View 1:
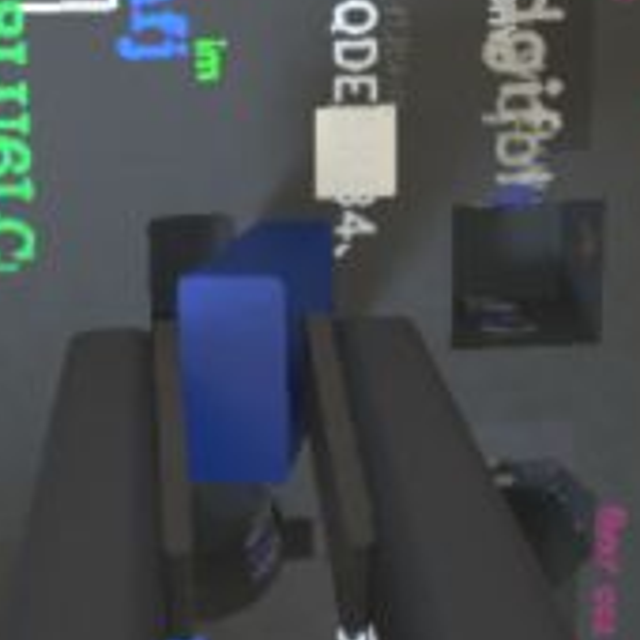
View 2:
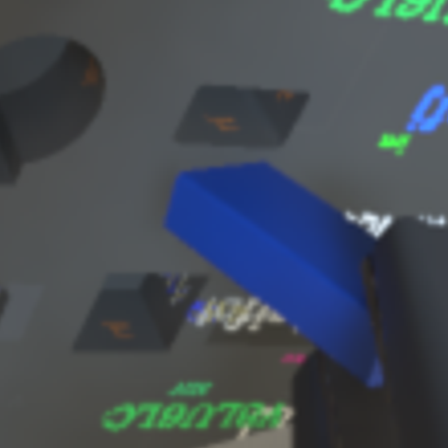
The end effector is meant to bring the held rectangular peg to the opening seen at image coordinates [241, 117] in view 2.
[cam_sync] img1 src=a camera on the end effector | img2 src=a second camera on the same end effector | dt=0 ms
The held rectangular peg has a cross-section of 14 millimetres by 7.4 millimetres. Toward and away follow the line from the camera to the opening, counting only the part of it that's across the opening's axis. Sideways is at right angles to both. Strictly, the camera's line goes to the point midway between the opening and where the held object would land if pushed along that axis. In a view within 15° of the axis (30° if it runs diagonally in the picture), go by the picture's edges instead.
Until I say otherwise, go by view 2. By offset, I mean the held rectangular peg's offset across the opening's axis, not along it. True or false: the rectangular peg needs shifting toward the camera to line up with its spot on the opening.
True
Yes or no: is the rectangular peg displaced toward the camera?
No
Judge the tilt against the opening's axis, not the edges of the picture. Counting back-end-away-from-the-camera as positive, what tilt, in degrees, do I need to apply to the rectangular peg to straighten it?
2 degrees
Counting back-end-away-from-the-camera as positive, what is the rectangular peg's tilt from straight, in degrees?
-2 degrees
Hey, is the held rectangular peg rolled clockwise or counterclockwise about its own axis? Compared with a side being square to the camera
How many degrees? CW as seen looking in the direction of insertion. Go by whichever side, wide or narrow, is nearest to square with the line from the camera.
31 deg counterclockwise
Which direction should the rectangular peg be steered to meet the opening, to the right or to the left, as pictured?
It should be steered to the right.
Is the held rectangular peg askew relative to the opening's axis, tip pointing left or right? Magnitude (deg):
20 deg left
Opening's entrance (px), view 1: [193, 289]
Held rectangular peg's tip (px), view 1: [294, 296]
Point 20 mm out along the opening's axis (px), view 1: [209, 383]
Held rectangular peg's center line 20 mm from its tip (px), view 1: [263, 338]
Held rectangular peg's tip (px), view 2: [216, 194]
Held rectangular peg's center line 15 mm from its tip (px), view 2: [300, 255]
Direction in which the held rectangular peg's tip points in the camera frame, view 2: [-0.50, -0.55, 0.66]
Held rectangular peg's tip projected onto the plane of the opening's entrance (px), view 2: [208, 180]
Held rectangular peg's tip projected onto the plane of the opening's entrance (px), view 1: [290, 285]
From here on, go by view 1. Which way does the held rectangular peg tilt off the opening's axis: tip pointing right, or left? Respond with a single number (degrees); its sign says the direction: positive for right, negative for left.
11
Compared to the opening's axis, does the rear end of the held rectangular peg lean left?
Yes
